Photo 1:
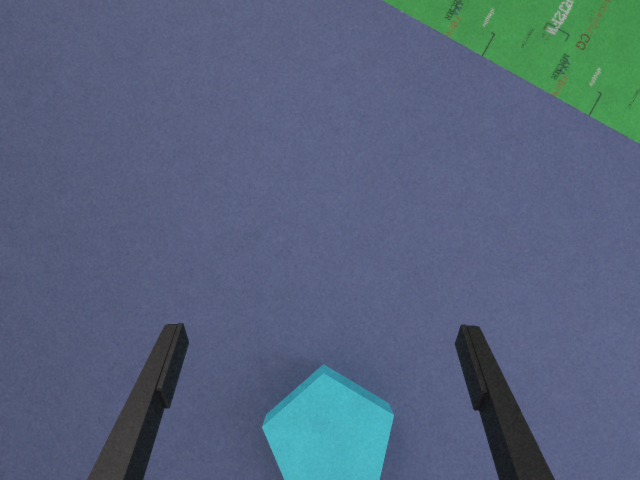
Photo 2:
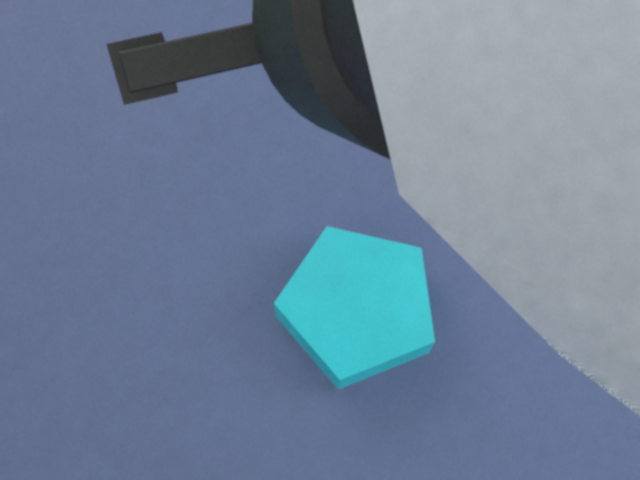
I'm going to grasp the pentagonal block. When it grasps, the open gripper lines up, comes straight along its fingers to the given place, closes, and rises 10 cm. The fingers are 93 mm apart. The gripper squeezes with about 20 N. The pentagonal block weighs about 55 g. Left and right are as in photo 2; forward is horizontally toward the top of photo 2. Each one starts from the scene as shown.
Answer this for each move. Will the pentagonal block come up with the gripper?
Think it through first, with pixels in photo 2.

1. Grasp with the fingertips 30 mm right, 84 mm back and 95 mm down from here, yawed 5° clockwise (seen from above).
Open fingertips: [264, 346] and [466, 305]
Their height above the table: 11 mm
Way in: clear.
The fingers overlap it by 14 mm from their tips.
Width at the pads: 59 mm
Once gripped, the pads press on it about 20° from head-on.
Weight: about 55 g
Center of mass: [358, 304]
The pads can hold that.
Answer: Yes

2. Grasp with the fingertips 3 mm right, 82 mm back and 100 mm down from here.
Open fingertips: [205, 355] and [401, 299]
Their height above the table: 5 mm
Way in: a finger hits the pentagonal block at [418, 323].
Answer: No

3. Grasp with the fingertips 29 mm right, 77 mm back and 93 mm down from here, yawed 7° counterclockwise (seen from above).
Open fingertips: [267, 349] and [454, 271]
Their height above the table: 13 mm
Way in: clear.
The fingers overlap it by 11 mm from their tips.
Width at the pads: 63 mm
Once gripped, the pads press on it about 20° from head-on.
Weight: about 55 g
Center of mass: [358, 304]
The pads can hold that.
Answer: Yes

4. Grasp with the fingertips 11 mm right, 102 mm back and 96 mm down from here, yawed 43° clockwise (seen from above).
Open fingertips: [230, 320] and [420, 414]
Their height above the table: 10 mm
Way in: clear.
The fingers overlap it by 8 mm from their tips.
They meet a corner or a slope.
That's too steep for friction to hold.
Answer: No

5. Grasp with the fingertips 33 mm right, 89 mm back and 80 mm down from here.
Open fingertips: [269, 357] and [477, 298]
Their height above the table: 26 mm
Way in: clear.
Between the pads: nothing. They close 6 mm short of it.
Answer: No
